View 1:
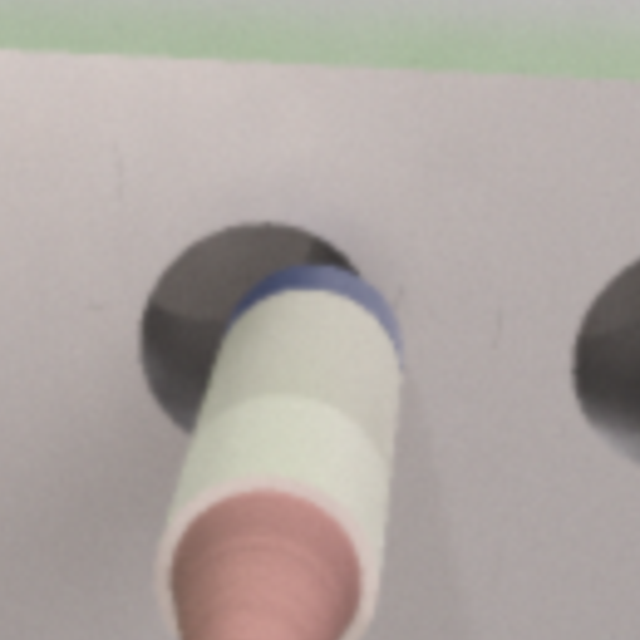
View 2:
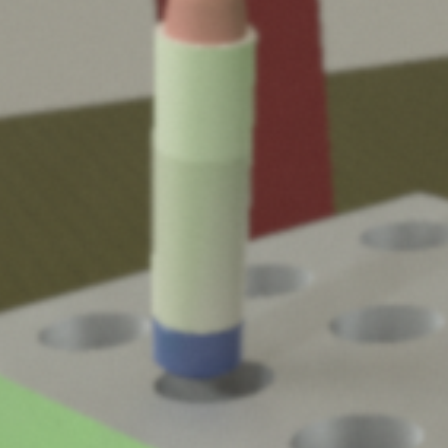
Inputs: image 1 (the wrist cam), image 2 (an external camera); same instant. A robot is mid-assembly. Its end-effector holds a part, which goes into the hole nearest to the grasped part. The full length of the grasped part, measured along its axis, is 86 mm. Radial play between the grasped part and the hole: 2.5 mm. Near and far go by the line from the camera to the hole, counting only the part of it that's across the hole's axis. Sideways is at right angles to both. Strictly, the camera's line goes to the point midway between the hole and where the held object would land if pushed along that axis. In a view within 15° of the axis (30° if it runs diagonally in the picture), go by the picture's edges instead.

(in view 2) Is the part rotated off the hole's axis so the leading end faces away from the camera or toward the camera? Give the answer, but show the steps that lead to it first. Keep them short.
If it were straight, the part would be seen about 70° from end-on
It's seen about 63° from end-on
Its back end leans 70 - 63 = 7° toward the camera, so its leading end points away from the camera
=> Away
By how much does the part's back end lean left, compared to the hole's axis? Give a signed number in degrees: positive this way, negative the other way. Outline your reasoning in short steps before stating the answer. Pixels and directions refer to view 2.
Leading end at (197, 361)
50 mm back along its center line: (205, 57)
If it were straight, that would be at (165, 46)
The difference has a component of 37.9 px right
At about 6.79 px/mm, that's 37.9 / 6.79 = 5.6 mm
Its back end leans asin(5.6 / 50) = 6° that way, so its leading end points left
=> -6
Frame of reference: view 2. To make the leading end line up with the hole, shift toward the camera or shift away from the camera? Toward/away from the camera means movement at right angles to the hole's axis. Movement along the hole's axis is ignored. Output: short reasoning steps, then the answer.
View 2: leading end at (197, 361), hole at (214, 380)
View 1: leading end at (313, 348), hole at (258, 339)
Let g be the gap along the axis, d the offset away from view 2's camera, and s the offset to the right in view 2
s ≈ -2.4 mm
In view 2 it looks 3.3 mm out along the axis: 0.94 g + 0.35 d = 3.3
In view 1 it looks 2.3 mm out along the axis: 0.29 g + 0.81 d + 0.51 s = 2.3
Solving: g = 2.2 mm, d = 3.6 mm
=> Toward
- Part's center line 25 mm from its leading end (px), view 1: (294, 443)
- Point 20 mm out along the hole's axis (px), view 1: (285, 411)
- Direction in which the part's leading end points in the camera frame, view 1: [0.15, -0.37, 0.92]
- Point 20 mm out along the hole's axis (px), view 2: (202, 259)
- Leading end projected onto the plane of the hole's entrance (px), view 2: (198, 374)
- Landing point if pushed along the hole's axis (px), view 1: (310, 340)
